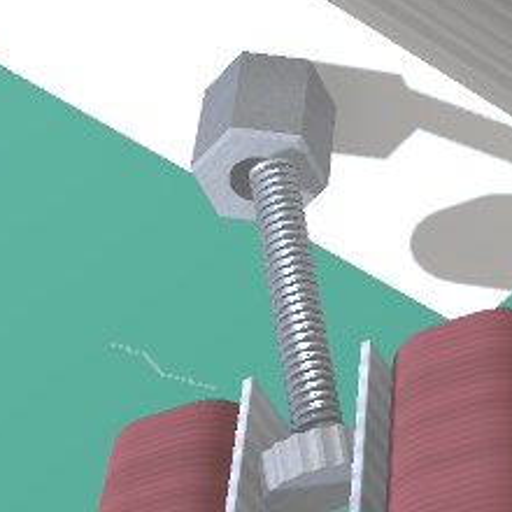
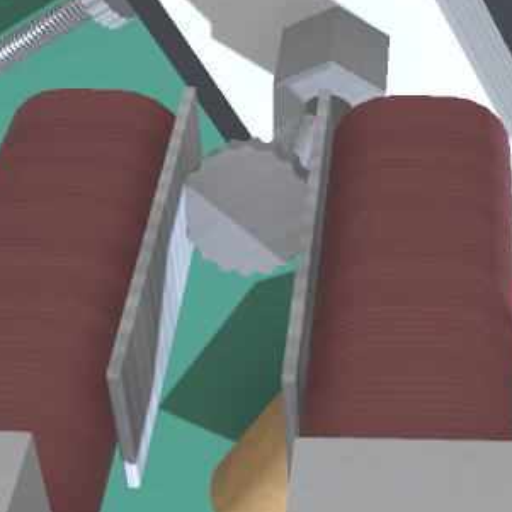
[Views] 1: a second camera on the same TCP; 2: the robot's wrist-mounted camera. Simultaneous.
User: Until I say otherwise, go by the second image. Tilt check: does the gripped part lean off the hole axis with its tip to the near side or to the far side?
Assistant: Far side

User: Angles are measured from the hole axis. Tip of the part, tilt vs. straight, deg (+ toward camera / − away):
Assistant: -22°

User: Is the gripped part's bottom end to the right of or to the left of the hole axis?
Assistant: Left

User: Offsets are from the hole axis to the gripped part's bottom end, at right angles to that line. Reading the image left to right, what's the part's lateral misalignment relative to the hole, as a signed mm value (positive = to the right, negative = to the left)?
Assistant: -1.8 mm

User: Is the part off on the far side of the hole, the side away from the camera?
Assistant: Yes

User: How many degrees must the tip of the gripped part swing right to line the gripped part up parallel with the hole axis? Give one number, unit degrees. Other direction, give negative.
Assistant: -7

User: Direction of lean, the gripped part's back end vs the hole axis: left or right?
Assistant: Left
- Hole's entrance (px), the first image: [259, 179]
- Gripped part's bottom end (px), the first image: [272, 169]
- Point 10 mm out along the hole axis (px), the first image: [246, 268]
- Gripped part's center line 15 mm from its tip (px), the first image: [302, 340]
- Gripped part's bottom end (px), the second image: [306, 134]
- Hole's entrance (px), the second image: [328, 117]
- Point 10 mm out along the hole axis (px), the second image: [319, 184]
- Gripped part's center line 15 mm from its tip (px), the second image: [276, 173]
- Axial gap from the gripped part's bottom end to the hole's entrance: 0.8 mm
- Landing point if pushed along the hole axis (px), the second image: [306, 129]
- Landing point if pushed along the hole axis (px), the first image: [273, 162]
